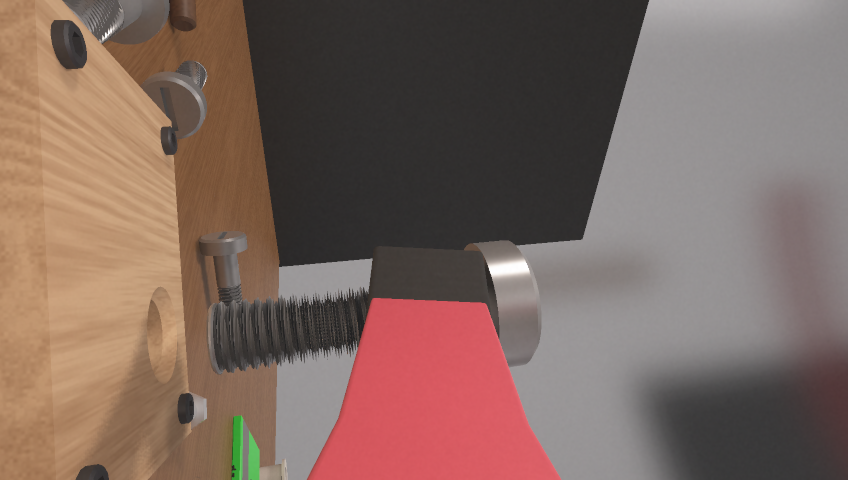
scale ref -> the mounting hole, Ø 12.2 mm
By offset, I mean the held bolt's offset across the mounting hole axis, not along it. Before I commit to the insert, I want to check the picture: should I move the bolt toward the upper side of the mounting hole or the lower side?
Move it toward the upper side in the picture.
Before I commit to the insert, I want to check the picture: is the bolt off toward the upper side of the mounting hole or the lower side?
It's off toward the lower side in the picture.
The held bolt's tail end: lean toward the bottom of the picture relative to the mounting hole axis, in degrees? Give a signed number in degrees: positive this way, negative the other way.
0
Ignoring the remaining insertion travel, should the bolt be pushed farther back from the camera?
Yes.
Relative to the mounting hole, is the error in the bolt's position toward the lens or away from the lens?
Toward the lens
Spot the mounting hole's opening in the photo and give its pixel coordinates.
[163, 334]
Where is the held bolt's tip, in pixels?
[214, 338]
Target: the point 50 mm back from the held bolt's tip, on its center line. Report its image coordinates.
[503, 302]
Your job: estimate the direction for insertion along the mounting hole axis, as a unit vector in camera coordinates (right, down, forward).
[-0.98, 0.08, -0.20]
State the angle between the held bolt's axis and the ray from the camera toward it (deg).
79°
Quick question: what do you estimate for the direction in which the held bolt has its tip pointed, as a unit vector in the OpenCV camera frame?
[-0.97, 0.09, -0.20]
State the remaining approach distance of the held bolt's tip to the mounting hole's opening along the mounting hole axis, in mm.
8.6 mm
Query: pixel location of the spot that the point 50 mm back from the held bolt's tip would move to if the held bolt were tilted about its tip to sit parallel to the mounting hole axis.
[503, 305]
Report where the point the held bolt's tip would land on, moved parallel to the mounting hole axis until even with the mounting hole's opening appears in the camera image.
[157, 345]
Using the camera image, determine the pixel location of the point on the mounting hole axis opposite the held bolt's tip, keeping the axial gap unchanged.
[217, 328]
